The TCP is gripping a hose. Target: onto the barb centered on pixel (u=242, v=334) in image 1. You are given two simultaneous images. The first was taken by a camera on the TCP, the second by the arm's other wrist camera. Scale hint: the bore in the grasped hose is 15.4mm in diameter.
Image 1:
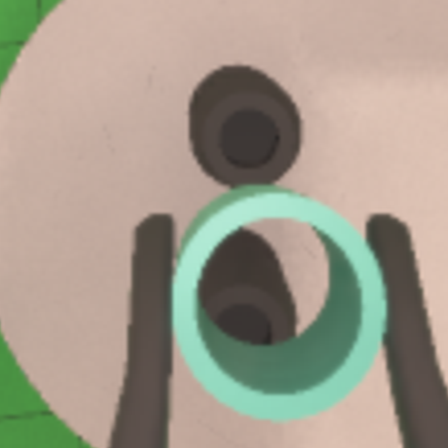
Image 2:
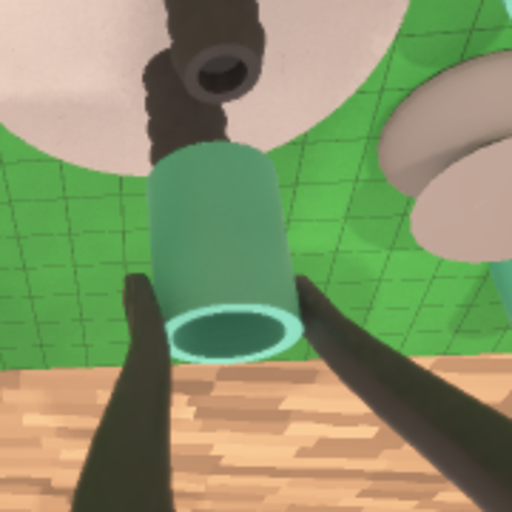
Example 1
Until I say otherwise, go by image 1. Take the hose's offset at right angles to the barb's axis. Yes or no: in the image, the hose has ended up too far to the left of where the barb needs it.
No
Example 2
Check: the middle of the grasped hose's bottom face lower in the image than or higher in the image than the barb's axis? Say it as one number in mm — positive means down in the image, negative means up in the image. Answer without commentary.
-10
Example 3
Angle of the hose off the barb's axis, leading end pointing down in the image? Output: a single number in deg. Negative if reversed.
7
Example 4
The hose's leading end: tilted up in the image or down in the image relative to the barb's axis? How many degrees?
down, 7°
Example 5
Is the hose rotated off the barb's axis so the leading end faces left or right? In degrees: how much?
right, 1°
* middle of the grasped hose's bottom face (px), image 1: (261, 273)
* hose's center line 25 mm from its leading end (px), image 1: (277, 302)
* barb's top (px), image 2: (222, 74)
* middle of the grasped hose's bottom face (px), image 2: (209, 180)
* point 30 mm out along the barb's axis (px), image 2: (248, 223)
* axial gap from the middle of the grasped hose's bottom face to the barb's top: 13 mm
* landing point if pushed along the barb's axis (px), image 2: (201, 124)
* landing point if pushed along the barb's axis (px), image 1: (254, 249)
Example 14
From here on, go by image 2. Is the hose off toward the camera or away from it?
away
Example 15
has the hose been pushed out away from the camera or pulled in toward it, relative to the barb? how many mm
pushed out away from the camera, 9 mm
